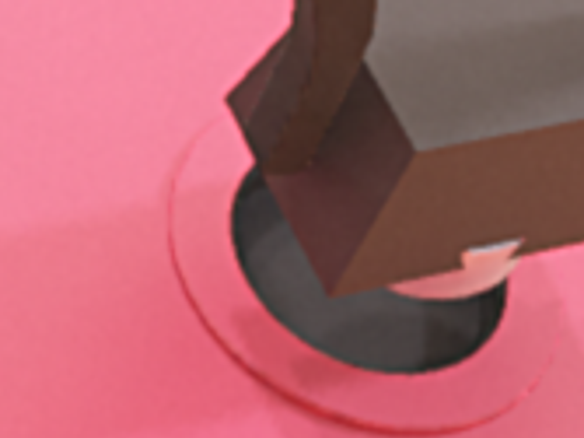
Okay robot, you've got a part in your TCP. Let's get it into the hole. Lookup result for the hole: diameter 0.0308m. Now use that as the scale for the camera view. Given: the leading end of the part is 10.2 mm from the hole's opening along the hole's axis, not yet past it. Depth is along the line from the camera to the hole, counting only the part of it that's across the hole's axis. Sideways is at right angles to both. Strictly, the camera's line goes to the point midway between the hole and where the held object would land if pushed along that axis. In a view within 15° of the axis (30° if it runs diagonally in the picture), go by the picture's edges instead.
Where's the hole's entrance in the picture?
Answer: (369, 250)
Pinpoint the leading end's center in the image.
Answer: (407, 200)
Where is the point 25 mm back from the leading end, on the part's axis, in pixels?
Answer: (488, 60)
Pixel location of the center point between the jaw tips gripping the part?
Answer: (449, 135)
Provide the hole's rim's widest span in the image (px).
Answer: 279 px
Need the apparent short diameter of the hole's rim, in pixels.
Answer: 205 px
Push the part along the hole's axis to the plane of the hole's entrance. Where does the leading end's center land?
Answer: (377, 253)
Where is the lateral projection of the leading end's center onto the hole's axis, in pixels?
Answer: (399, 197)
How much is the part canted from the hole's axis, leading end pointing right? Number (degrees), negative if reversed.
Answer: 0
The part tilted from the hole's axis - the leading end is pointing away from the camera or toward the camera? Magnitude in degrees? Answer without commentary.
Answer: 0°
